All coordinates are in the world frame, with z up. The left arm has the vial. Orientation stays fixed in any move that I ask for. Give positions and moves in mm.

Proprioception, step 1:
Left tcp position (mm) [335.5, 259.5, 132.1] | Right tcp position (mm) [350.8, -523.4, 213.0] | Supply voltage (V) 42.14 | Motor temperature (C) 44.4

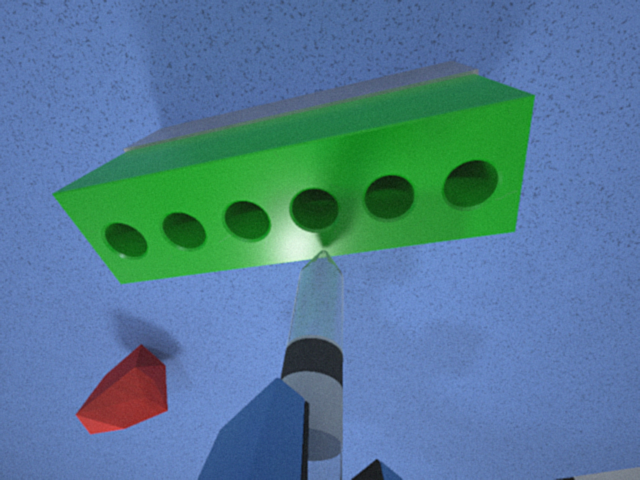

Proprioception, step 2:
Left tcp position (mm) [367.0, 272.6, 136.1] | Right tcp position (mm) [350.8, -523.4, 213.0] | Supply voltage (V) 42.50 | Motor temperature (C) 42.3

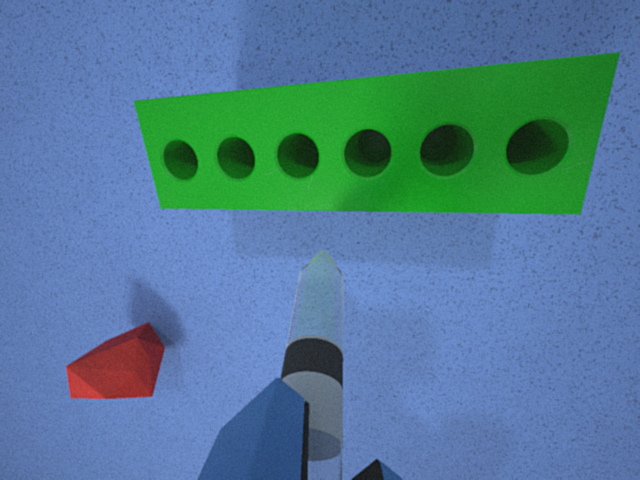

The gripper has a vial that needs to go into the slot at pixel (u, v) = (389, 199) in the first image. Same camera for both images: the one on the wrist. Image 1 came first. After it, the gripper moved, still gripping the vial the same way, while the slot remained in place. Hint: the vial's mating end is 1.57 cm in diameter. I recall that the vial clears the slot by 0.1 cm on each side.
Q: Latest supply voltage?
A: 42.50 V
